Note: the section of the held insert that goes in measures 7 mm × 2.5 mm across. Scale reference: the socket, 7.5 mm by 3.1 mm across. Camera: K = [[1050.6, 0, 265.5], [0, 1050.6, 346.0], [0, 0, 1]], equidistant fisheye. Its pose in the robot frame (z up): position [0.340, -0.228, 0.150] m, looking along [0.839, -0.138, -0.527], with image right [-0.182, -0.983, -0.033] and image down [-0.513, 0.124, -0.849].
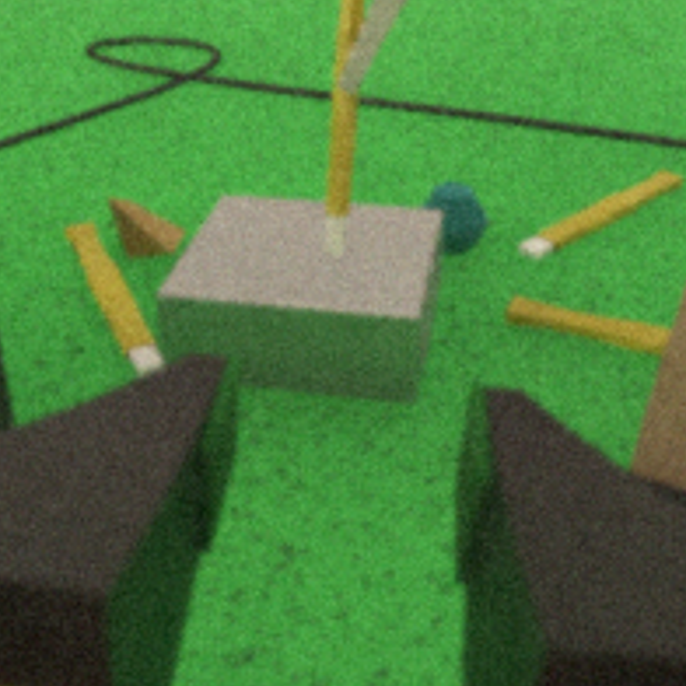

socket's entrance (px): (340, 236)
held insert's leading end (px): (333, 254)
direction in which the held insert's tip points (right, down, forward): [-0.07, 0.98, 0.19]
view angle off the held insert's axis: 85 degrees
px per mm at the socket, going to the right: 3.7
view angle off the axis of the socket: 64 degrees
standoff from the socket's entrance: 10 mm
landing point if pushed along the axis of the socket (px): (333, 289)
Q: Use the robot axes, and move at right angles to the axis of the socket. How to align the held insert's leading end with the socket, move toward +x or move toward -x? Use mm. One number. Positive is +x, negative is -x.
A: 29
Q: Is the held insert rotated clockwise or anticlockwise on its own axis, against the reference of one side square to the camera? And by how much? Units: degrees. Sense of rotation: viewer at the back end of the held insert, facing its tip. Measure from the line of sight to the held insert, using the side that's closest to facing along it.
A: Hard to tell from this view: probably between 32 degrees clockwise and 25 degrees anticlockwise. A closer look or another angle would help.
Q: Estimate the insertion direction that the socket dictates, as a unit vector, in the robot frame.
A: [0.00, 0.00, -1.00]
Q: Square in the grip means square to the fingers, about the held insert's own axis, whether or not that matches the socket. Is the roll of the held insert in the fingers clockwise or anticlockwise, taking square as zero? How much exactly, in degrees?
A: Unclear from this view: probably between 16 degrees clockwise and 41 degrees anticlockwise. A closer look or another angle would help.
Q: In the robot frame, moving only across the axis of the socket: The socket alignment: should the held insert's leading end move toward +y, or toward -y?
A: -y
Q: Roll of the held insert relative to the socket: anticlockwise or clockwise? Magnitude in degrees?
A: Unclear from this view: somewhere between 20 degrees clockwise and 37 degrees anticlockwise. A closer look or another angle would help.
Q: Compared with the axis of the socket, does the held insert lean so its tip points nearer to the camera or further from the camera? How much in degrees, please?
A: nearer, 21 degrees
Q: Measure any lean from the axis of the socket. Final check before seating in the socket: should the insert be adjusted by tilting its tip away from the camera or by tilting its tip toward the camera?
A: It should be adjusted by tilting its tip 21° away from the camera.
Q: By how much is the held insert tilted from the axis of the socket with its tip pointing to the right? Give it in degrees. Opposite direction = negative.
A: -5
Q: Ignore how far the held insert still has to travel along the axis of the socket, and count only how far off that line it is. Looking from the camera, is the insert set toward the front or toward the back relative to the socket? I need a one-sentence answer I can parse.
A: It is set toward the front.
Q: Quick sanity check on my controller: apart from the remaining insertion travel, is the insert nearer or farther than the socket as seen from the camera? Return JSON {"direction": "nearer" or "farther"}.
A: {"direction": "nearer"}
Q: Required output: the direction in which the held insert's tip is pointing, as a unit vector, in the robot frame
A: [-0.33, 0.17, -0.93]
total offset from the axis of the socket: 30 mm
